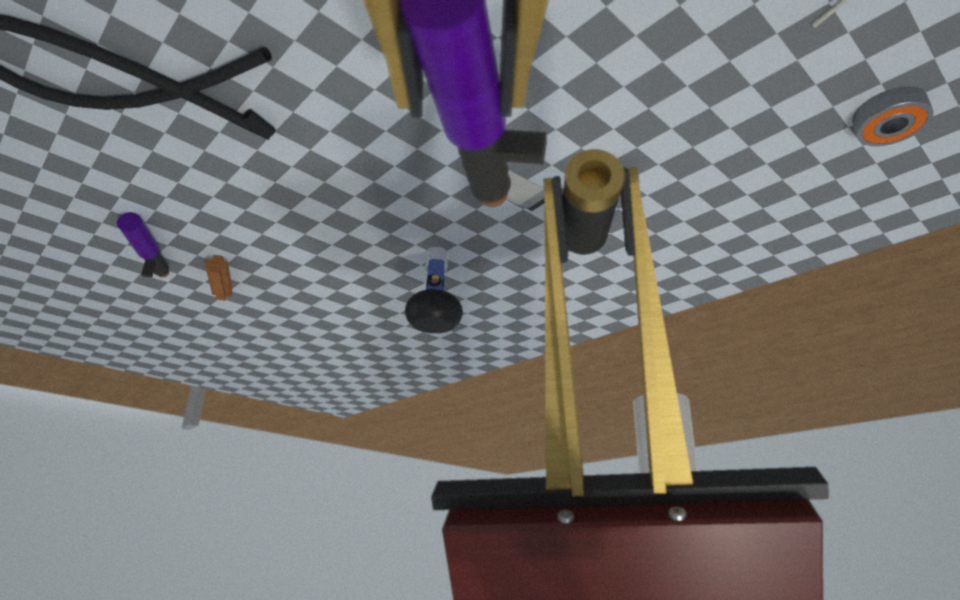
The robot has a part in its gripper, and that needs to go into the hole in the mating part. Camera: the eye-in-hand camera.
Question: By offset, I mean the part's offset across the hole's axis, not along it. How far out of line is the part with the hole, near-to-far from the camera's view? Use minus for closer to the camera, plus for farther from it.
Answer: -7.7 mm

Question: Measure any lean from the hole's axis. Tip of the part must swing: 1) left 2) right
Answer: 1

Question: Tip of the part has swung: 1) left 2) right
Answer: 2

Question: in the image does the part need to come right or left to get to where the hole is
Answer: right

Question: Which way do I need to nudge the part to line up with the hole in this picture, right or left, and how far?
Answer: Right, 27.5 mm

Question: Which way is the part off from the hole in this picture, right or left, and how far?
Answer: Left, 27.5 mm
